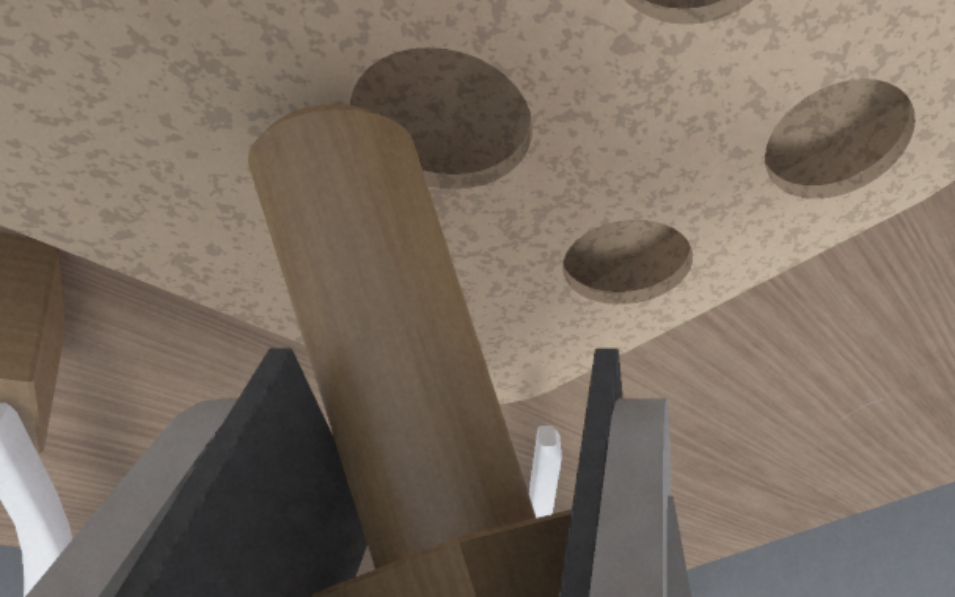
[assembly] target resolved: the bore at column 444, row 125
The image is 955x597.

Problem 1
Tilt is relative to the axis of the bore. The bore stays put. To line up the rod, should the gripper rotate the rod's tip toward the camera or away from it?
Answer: Rotate the tip 14.0° away from the camera.
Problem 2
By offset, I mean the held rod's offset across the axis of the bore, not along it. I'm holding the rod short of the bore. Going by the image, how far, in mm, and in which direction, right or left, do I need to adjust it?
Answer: 11.0 mm, right
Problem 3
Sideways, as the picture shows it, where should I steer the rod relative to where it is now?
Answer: Further right
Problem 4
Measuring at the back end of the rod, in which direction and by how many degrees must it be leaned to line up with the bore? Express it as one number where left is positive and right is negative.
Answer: +15.5°
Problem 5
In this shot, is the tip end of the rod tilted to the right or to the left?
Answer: It's tilted to the left.
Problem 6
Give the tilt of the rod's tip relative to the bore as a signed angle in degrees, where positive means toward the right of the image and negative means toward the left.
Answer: -15.5°
